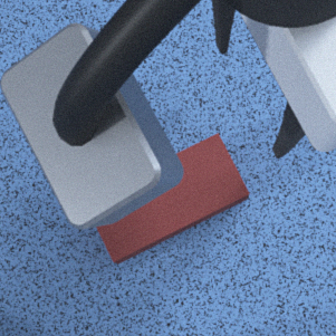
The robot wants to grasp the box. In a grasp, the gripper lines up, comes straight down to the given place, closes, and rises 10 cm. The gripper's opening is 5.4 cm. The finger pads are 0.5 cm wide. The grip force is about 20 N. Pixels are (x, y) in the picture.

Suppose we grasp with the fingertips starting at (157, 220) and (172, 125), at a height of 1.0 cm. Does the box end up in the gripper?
No
